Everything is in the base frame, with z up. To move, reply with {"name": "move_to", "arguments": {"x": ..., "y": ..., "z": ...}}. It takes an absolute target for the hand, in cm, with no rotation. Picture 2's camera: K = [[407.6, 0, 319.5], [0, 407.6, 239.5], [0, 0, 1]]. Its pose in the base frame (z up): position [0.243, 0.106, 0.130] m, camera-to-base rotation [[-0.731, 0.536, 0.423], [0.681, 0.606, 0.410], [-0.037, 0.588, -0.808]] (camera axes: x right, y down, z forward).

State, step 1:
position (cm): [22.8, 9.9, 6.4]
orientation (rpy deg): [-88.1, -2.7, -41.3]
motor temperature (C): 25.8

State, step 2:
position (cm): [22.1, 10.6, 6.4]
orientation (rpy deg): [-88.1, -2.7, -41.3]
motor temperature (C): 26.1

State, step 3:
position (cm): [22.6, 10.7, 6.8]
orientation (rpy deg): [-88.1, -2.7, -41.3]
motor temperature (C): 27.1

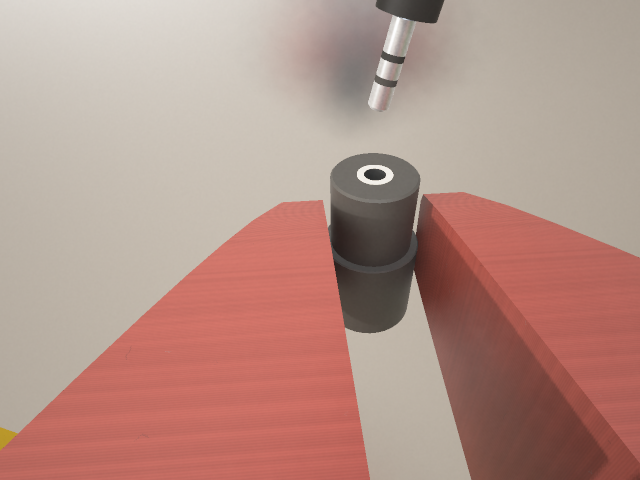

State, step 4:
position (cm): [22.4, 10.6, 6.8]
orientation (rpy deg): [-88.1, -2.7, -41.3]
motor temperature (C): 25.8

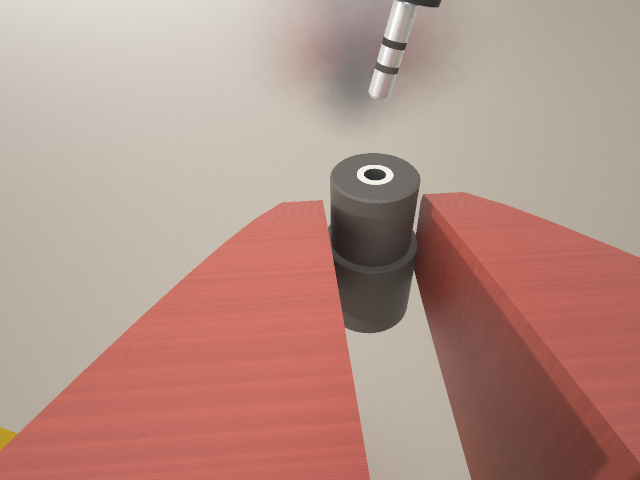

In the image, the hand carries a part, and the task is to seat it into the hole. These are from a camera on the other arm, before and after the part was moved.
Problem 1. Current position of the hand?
[22.4, 10.6, 6.8]

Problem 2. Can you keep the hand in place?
{"name": "move_to", "arguments": {"x": 22.4, "y": 10.6, "z": 6.8}}

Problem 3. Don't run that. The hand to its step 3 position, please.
{"name": "move_to", "arguments": {"x": 22.6, "y": 10.7, "z": 6.8}}

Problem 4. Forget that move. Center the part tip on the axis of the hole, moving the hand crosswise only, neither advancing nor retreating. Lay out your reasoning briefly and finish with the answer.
Now at [22.4, 10.6, 6.8]
Move by [0.0, 0.0, 0.2]
x: 22.4 + 0.0 = 22.4
y: 10.6 + 0.0 = 10.6
z: 6.8 + 0.2 = 7.0
Final answer: {"name": "move_to", "arguments": {"x": 22.4, "y": 10.6, "z": 7.0}}
